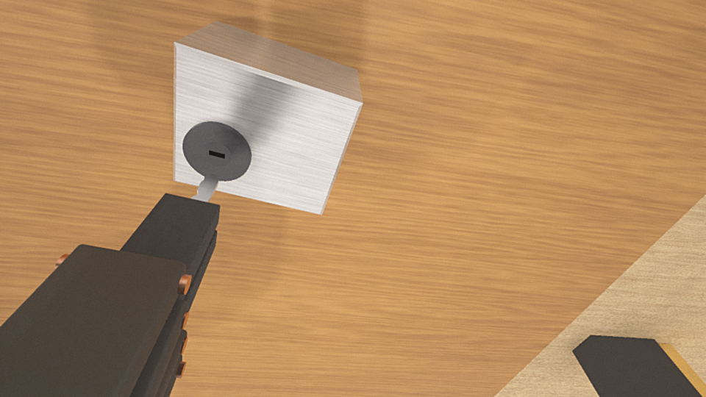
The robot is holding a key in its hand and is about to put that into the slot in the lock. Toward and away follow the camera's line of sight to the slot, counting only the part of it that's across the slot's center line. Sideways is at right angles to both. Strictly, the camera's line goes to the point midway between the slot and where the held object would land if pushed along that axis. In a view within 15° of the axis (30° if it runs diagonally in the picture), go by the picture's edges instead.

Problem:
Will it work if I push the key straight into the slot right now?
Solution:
Not yet. Move the key 3.2 mm to the left and 4.2 mm nearer to the camera. Then slide it straight in.
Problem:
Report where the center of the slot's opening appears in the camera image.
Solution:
[216, 154]
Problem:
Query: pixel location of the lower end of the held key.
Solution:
[213, 176]
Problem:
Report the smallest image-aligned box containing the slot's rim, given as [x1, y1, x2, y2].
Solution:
[208, 150, 225, 158]
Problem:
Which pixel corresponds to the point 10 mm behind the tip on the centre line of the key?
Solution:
[205, 189]
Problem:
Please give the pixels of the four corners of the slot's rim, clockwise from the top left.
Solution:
[209, 150], [225, 154], [224, 158], [208, 154]
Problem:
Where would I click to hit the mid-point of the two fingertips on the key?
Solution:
[191, 221]
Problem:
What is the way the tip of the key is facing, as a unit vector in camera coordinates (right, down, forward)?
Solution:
[-0.04, -0.60, 0.80]
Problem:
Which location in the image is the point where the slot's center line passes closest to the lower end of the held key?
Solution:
[210, 165]
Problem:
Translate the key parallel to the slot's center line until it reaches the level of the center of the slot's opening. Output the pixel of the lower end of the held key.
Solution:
[219, 164]
